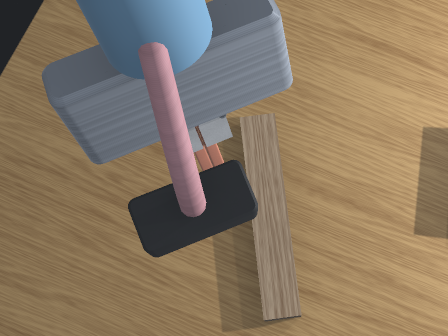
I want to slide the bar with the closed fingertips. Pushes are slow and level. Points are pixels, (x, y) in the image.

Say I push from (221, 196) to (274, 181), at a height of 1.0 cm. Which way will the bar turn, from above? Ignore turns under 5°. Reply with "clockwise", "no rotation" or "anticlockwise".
clockwise

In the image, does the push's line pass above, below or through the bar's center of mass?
Above it

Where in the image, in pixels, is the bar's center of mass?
(269, 214)

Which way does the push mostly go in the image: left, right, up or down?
right
